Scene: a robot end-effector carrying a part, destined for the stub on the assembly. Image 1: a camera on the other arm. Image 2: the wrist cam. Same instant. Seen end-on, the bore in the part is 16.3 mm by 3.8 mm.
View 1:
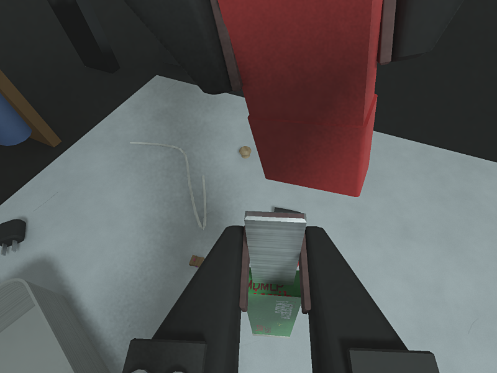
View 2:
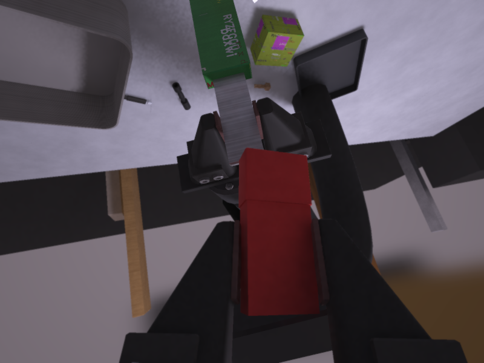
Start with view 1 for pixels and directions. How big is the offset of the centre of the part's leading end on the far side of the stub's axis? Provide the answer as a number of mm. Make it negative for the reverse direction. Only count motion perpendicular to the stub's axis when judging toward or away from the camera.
10.5

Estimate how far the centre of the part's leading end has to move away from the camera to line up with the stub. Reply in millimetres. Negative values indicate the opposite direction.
-10.5

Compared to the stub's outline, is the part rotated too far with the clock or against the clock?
with

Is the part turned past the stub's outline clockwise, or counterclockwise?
clockwise

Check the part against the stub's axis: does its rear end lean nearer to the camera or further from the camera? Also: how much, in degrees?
0 deg

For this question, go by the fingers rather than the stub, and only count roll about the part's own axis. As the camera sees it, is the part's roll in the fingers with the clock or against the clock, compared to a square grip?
with the clock

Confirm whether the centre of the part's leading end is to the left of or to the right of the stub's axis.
Right

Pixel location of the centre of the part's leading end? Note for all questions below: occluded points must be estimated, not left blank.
(314, 172)

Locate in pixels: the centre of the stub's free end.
(275, 215)

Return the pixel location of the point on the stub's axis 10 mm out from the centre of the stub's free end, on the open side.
(276, 189)

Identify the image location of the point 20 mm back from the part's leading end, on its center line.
(307, 99)

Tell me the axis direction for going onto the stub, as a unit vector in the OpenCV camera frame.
[0.05, 0.63, 0.78]

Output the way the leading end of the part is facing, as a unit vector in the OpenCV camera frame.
[0.24, 0.65, 0.72]

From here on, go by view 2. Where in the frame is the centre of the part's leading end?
(272, 157)

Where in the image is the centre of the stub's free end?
(247, 161)

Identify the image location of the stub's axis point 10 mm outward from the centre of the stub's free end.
(252, 183)

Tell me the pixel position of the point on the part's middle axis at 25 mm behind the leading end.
(275, 225)

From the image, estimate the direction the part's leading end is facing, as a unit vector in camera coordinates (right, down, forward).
[0.00, -0.93, 0.37]

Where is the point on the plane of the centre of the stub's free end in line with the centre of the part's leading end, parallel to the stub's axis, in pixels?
(269, 145)

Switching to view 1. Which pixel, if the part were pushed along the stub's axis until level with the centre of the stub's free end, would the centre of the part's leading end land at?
(311, 186)

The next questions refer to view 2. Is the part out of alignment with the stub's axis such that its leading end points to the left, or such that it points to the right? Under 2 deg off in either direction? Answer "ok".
Right

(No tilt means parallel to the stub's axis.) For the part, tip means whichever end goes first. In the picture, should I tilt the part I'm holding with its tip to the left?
Yes

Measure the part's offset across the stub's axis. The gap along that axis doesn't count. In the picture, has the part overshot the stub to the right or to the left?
It has overshot to the right.
